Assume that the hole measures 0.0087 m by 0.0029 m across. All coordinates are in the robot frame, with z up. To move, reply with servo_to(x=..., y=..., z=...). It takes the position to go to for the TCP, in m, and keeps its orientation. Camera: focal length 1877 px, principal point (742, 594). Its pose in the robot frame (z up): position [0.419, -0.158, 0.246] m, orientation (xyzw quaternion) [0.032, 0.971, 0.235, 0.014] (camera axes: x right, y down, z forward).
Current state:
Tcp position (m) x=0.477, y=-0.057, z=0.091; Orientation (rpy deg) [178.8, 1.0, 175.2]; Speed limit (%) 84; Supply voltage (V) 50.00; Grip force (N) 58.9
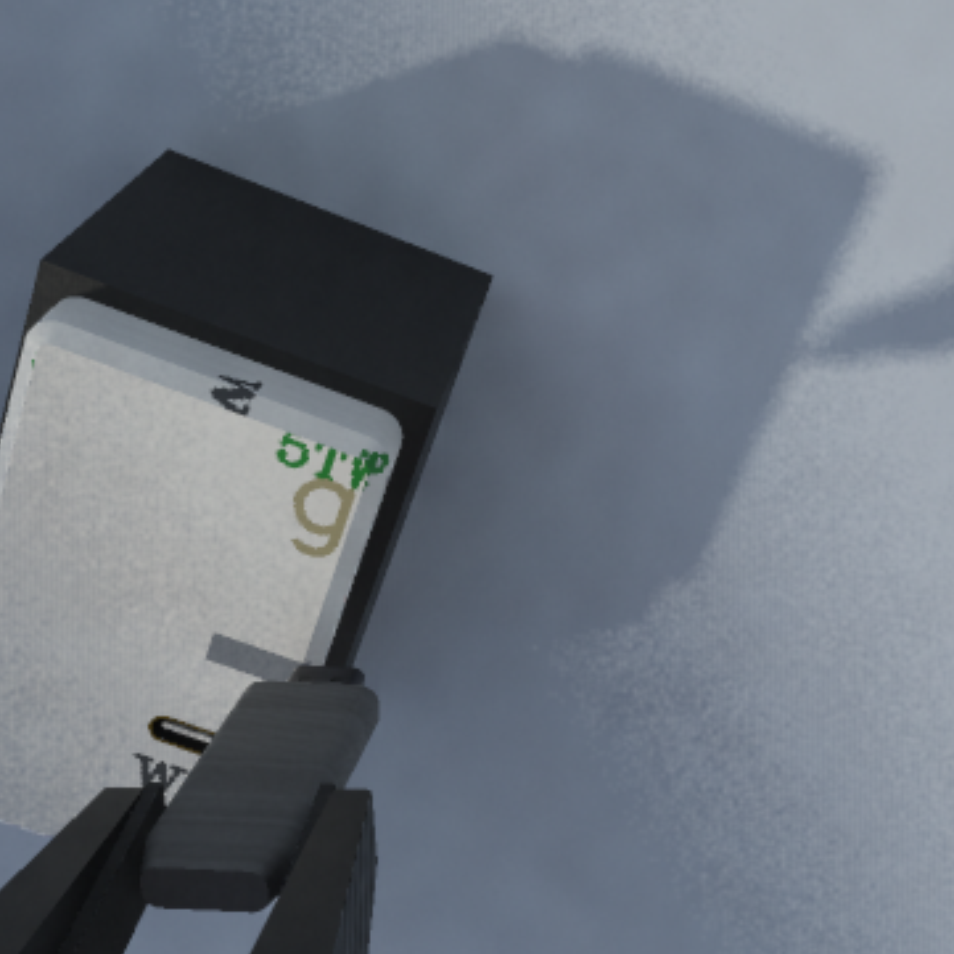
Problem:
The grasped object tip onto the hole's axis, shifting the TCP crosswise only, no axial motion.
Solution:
servo_to(x=0.495, y=-0.049, z=0.091)
